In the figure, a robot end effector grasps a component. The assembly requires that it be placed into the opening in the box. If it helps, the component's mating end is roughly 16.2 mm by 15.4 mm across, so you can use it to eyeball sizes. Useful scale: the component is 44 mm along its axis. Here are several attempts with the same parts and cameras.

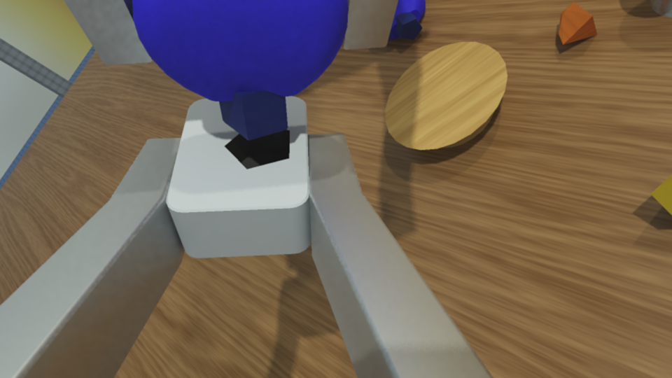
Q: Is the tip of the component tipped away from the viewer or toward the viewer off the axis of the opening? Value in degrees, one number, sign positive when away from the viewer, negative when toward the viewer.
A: -2.8

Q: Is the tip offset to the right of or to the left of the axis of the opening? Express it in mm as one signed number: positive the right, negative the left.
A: +0.4

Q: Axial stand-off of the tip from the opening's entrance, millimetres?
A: 5.8 mm

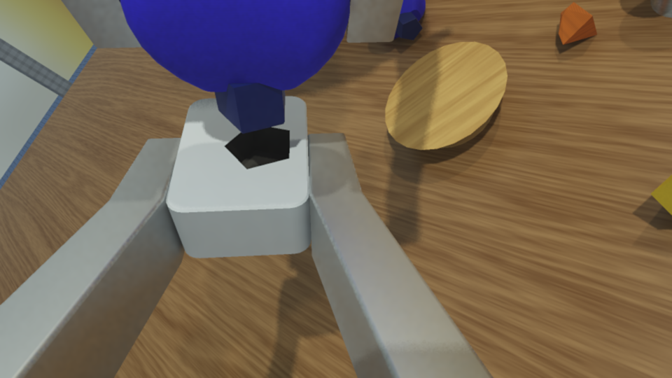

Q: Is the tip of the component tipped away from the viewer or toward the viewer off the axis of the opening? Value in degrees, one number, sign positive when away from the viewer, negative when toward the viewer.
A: 0.0

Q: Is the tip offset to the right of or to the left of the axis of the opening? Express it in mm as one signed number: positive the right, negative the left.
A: 0.0

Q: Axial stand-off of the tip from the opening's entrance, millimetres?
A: 10.3 mm

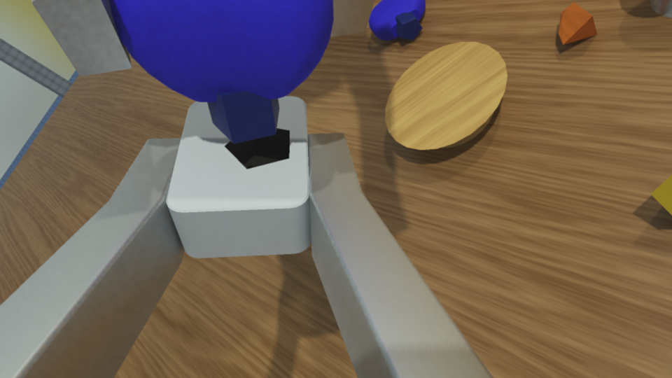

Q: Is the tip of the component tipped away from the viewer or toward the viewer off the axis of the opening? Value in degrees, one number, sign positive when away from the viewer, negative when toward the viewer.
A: -5.8

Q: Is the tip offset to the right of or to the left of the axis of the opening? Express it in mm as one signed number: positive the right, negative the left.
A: -1.9

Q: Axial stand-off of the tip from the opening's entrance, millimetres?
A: 7.9 mm
